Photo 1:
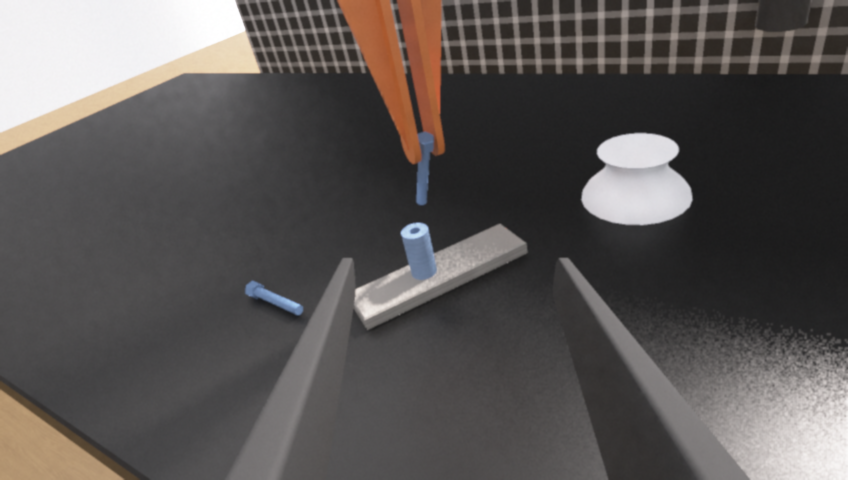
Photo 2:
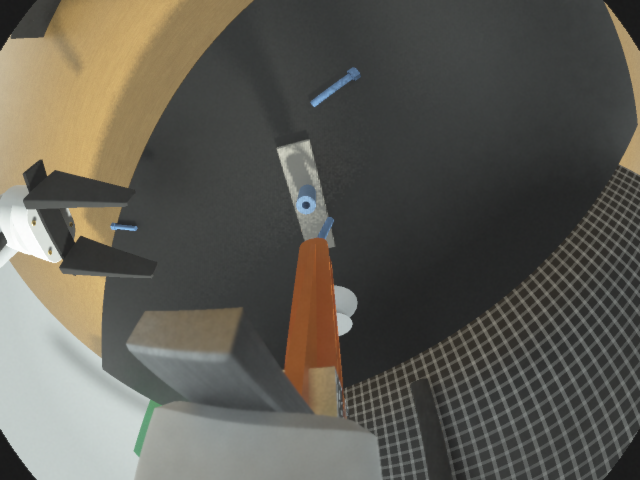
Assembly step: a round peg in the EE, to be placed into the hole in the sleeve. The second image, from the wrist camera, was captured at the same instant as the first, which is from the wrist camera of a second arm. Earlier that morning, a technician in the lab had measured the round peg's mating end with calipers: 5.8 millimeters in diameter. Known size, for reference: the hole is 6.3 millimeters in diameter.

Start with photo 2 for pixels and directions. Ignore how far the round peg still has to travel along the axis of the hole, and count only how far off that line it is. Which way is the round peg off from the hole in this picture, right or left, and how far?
Right, 18.3 mm

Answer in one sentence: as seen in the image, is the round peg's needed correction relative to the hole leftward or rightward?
Its needed correction is leftward.

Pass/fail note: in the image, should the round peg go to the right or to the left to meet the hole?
To the left

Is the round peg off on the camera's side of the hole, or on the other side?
the other side

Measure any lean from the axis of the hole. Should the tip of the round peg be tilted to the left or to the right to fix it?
The tip should be tilted to the left.

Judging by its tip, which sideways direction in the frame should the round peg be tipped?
Left

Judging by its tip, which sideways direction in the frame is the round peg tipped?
Right

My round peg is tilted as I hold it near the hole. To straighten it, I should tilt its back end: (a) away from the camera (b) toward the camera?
b

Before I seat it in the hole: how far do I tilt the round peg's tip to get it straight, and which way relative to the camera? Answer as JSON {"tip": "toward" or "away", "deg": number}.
{"tip": "away", "deg": 9}
